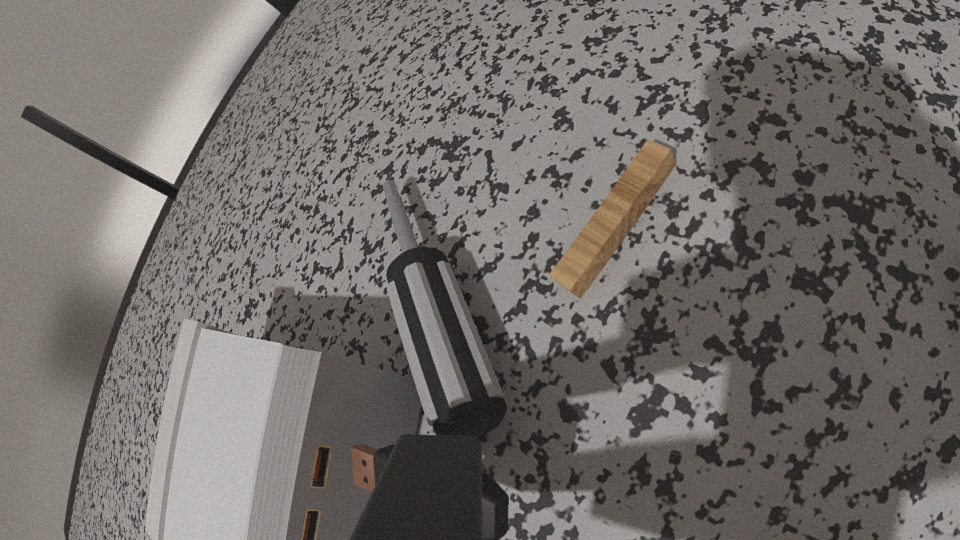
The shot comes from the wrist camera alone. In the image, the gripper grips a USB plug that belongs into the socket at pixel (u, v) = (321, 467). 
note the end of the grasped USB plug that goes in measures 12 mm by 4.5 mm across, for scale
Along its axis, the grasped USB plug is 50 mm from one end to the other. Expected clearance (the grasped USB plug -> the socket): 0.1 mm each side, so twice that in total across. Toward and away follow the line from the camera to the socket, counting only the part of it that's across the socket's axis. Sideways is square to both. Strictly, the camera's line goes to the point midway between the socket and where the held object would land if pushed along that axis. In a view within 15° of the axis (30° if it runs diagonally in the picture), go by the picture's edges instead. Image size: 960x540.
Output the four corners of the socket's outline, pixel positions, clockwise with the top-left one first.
(318, 446), (331, 448), (324, 487), (311, 486)

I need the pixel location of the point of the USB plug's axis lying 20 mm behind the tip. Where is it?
(406, 484)

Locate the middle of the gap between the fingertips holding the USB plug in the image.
(440, 489)

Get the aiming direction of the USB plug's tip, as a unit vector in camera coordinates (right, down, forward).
[-0.81, 0.01, 0.59]

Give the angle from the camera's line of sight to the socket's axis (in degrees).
41°

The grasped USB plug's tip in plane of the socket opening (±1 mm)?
No

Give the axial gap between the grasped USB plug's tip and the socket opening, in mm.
8 mm

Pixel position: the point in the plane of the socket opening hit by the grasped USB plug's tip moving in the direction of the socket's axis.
(340, 457)

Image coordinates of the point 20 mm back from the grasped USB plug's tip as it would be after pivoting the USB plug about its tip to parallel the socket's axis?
(409, 481)

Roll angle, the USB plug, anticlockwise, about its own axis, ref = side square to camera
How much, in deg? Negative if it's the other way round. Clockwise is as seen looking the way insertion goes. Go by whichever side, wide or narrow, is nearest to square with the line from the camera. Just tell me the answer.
35

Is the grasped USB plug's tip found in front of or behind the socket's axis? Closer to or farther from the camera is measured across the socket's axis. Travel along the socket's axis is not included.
Behind

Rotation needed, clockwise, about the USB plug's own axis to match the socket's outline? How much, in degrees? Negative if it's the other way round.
21

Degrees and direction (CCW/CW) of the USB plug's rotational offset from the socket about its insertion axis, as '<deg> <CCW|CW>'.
21 CCW

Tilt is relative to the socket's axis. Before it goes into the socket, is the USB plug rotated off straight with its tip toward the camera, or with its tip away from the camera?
It's rotated with its tip away from the camera.

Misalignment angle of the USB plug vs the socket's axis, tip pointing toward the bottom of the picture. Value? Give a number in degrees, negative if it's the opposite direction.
-2

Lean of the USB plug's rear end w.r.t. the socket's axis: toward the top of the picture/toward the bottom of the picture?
Down

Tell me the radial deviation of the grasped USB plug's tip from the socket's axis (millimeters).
8 mm
